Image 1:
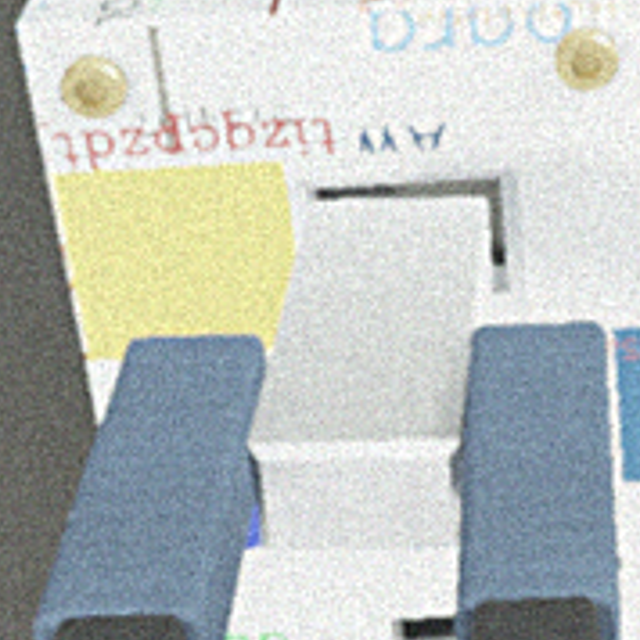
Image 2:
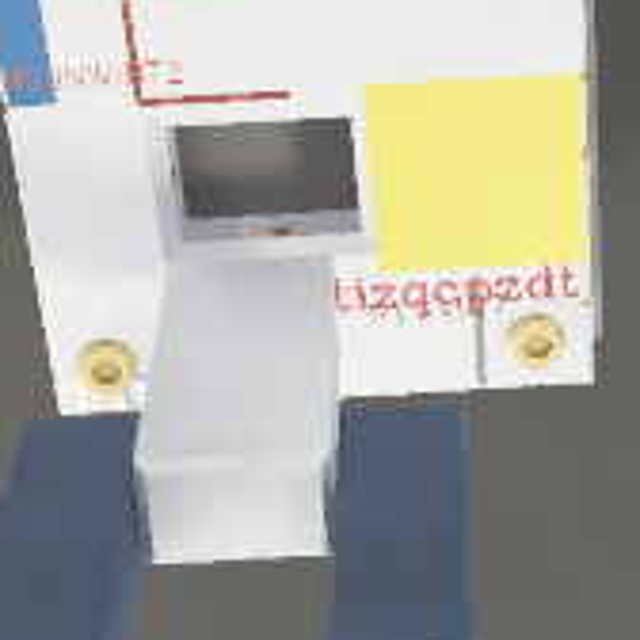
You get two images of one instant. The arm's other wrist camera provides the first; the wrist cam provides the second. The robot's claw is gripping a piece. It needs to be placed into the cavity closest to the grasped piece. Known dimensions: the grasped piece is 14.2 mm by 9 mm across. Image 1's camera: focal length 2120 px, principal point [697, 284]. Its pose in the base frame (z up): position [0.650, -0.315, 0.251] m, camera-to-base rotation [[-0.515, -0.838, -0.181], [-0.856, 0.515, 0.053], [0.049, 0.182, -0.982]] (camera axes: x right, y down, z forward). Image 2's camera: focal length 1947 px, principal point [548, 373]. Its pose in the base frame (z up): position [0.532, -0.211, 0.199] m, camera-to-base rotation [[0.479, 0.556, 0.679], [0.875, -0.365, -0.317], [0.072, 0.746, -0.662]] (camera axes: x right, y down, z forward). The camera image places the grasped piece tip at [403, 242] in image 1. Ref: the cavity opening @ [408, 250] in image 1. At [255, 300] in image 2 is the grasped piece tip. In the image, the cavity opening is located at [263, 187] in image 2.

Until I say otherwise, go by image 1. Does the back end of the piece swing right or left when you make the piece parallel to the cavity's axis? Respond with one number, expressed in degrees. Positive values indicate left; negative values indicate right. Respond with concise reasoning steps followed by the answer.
Leading end at [403, 242]
30 mm back along its center line: [366, 455]
If it were straight, that would be at [378, 445]
The difference has a component of 10.8 px left
At about 14.43 px/mm, that's 10.8 / 14.43 = 0.7 mm
Its back end leans asin(0.7 / 30) = 1° that way, so its leading end points right
Final answer: -1

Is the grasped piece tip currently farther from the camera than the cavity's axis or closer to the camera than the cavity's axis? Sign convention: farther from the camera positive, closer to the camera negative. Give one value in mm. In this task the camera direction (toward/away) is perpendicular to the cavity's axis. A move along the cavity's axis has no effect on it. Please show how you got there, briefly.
Image 1: leading end at [403, 242], cavity at [408, 250]
Image 2: leading end at [255, 300], cavity at [263, 187]
Let g be the gap along the axis, d the offset away from image 1's camera, and s the offset to the right in image 1
s ≈ -0.5 mm
In image 1 it looks -0.6 mm out along the axis: 0.48 g + 0.88 d = -0.6
In image 2 it looks 10.0 mm out along the axis: 0.41 g - 0.91 d + 0.04 s = 10.0
Solving: g = 10.4 mm, d = -6.3 mm
Final answer: -6.3

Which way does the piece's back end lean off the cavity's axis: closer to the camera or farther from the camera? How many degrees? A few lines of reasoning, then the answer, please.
If it were straight, the piece would be seen about 28° from end-on
It's seen about 30° from end-on
Its back end leans 30 - 28 = 2° farther from the camera, so its leading end points closer to the camera
Final answer: farther, 2 degrees
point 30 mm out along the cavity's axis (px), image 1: [387, 438]
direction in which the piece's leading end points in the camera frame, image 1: [-0.03, -0.51, 0.86]
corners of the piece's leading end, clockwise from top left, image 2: [180, 265], [324, 259], [329, 334], [188, 340]
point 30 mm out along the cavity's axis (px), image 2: [239, 344]
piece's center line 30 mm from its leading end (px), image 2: [240, 474]
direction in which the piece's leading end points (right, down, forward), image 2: [-0.09, -0.47, 0.88]
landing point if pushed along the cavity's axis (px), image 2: [263, 249]
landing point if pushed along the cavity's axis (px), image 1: [410, 186]
